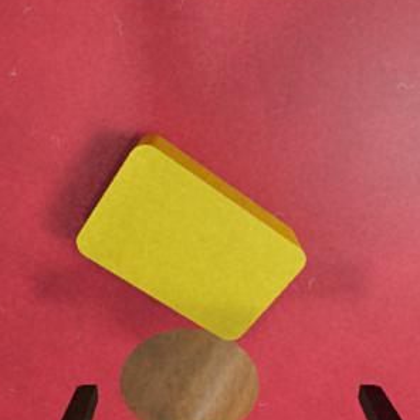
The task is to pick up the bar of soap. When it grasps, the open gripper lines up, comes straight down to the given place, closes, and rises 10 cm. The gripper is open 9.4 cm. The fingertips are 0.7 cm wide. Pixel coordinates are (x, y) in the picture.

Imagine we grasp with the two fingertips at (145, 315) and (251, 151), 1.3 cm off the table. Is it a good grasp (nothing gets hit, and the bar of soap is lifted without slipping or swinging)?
Yes
